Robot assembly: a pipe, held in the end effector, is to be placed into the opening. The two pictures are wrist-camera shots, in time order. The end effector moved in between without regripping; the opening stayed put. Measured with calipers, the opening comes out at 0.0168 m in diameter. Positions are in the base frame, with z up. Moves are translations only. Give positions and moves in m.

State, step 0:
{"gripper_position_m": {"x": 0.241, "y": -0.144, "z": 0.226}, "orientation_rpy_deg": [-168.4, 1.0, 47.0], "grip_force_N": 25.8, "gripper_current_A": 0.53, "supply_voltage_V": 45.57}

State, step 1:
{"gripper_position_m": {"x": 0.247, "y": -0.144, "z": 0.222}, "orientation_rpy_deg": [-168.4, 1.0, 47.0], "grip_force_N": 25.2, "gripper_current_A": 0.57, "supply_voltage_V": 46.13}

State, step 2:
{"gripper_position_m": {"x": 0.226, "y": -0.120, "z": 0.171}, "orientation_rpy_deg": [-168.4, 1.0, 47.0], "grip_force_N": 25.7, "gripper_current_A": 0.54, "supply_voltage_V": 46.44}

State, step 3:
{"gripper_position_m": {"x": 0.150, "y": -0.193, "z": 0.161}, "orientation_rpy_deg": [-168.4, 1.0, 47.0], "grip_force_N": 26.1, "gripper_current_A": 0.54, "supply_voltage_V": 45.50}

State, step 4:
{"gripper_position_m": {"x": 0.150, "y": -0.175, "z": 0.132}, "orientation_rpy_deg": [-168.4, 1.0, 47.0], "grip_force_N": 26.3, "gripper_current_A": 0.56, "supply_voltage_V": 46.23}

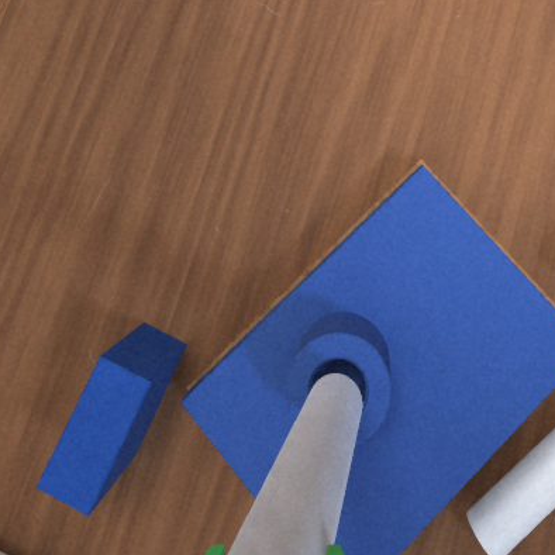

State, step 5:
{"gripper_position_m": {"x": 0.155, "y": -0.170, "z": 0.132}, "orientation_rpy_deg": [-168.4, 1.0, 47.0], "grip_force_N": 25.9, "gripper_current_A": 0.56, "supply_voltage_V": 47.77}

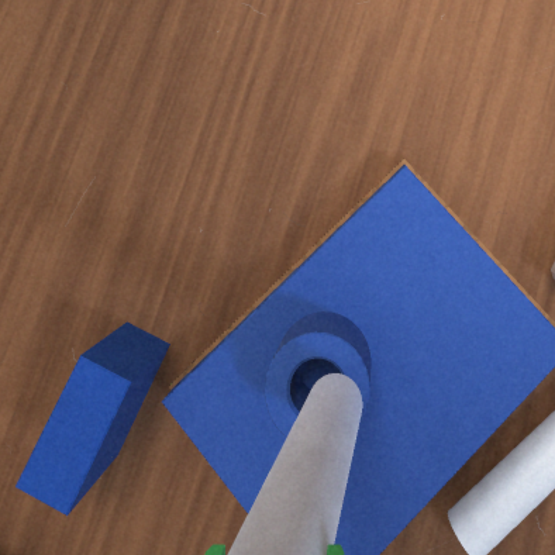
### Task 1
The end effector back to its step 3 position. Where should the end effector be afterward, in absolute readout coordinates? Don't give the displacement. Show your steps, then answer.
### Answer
Now at {"x": 0.155, "y": -0.170, "z": 0.132}
Move by {"x": -0.005, "y": -0.023, "z": 0.029}
x: 0.155 - 0.005 = 0.150
y: -0.170 - 0.023 = -0.193
z: 0.132 + 0.029 = 0.161
Answer: {"x": 0.150, "y": -0.193, "z": 0.161}
